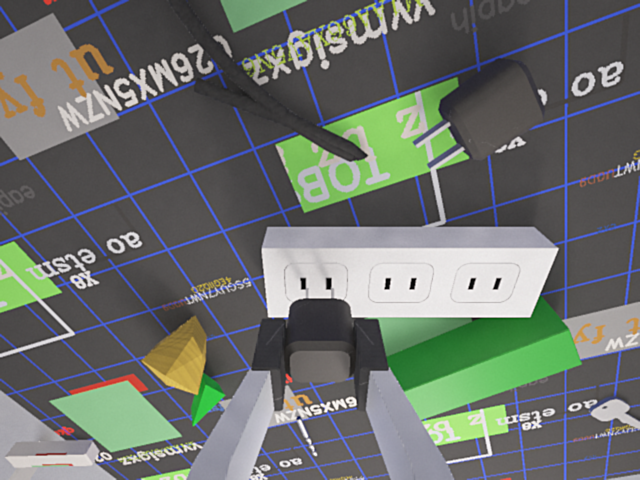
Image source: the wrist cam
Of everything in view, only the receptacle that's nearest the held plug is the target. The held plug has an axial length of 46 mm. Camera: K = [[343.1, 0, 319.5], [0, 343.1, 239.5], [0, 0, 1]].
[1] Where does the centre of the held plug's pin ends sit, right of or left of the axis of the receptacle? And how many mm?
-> right, 2.0 mm
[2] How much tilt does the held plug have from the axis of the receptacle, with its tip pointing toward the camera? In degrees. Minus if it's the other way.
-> 0
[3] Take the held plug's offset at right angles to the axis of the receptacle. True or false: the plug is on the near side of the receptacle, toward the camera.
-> False
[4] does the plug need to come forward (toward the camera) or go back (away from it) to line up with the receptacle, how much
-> forward, 4.4 mm
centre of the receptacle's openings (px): x=316, y=283
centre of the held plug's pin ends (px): x=319, y=292
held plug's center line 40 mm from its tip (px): x=319, y=355
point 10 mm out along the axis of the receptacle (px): x=315, y=296
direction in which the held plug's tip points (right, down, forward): [0.00, -0.51, 0.86]
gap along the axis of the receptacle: 1.3 mm
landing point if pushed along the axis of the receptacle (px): x=319, y=290
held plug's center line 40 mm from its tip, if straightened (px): x=319, y=355
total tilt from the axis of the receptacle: 0°
